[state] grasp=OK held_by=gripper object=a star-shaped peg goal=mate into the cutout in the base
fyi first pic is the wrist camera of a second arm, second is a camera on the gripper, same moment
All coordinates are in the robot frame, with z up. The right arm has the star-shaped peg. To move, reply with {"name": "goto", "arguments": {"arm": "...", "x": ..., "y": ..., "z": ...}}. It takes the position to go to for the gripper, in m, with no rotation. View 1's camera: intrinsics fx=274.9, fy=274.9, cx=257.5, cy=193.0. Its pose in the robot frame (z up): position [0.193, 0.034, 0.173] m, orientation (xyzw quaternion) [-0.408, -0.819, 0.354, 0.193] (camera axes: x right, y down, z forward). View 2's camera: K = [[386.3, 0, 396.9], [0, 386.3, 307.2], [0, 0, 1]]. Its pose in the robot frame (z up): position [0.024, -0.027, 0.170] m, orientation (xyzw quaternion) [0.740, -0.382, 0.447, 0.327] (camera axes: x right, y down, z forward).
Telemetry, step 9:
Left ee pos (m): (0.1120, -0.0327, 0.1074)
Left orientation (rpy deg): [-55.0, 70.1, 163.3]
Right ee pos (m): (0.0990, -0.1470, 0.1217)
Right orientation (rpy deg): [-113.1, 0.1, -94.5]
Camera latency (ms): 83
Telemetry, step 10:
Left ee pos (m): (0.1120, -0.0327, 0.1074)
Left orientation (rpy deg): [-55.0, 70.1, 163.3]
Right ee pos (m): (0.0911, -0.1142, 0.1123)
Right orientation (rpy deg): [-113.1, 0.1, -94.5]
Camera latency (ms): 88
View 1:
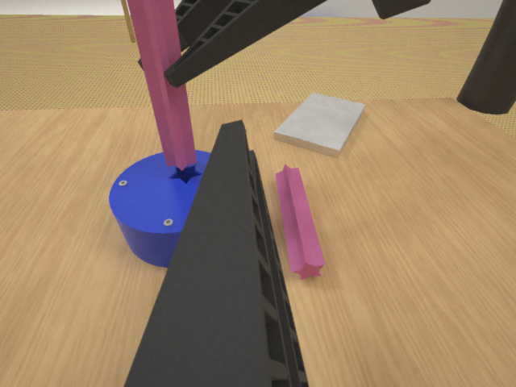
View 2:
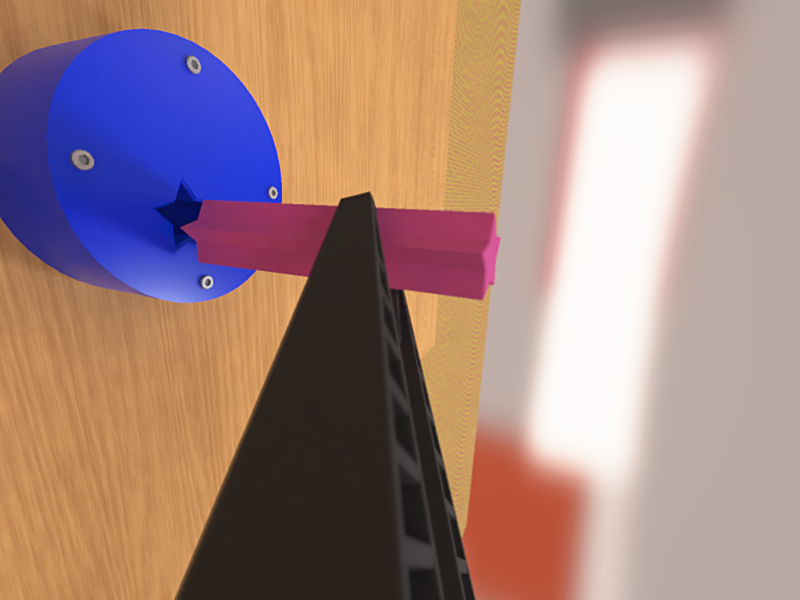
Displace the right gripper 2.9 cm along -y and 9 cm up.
{"name": "goto", "arguments": {"arm": "right", "x": 0.0911, "y": -0.1432, "z": 0.2023}}
